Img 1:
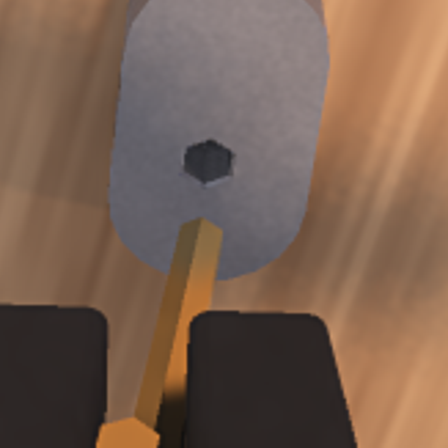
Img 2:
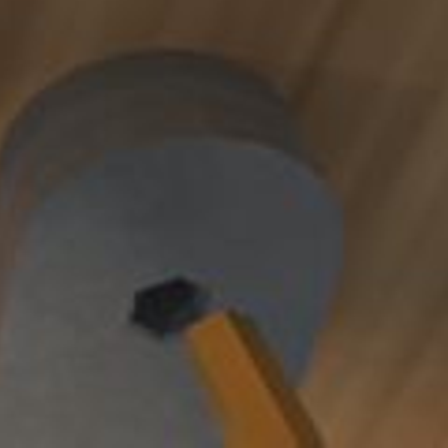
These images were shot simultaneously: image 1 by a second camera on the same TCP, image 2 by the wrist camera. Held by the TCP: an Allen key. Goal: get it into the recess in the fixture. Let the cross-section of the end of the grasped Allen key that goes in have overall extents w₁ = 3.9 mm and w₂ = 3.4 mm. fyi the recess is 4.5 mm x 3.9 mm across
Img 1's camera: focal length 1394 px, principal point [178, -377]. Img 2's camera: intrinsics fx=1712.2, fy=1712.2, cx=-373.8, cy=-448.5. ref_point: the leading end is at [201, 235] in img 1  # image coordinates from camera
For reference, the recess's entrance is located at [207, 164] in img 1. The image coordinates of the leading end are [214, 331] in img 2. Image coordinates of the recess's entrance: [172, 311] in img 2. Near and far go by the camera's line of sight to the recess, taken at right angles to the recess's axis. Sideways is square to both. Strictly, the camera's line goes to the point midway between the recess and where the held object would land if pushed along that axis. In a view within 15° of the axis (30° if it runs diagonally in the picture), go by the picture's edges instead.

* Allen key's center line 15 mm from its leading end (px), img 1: [169, 381]
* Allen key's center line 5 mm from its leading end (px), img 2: [265, 425]
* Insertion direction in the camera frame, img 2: [0.00, -0.43, 0.90]
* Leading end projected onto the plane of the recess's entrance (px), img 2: [188, 262]
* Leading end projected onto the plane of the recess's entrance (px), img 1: [201, 198]
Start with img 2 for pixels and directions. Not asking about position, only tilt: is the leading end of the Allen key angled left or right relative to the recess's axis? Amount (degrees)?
Left, 8°
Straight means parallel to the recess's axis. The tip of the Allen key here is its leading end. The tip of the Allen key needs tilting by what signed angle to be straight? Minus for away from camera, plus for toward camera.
-6°
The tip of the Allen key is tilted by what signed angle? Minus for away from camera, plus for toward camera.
+6°
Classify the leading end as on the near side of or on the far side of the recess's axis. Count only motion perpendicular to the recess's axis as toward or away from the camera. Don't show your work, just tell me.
Near side
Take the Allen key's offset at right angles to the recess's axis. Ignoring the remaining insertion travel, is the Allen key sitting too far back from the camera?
No.
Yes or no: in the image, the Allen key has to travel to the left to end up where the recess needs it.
Yes
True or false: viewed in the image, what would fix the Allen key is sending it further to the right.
False
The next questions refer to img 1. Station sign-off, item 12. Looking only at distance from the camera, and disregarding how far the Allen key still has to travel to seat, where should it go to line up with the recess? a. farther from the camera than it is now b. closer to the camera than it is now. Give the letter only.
b
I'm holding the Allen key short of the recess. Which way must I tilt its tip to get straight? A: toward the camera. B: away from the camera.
A
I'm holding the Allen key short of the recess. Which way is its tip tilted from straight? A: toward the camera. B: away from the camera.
B
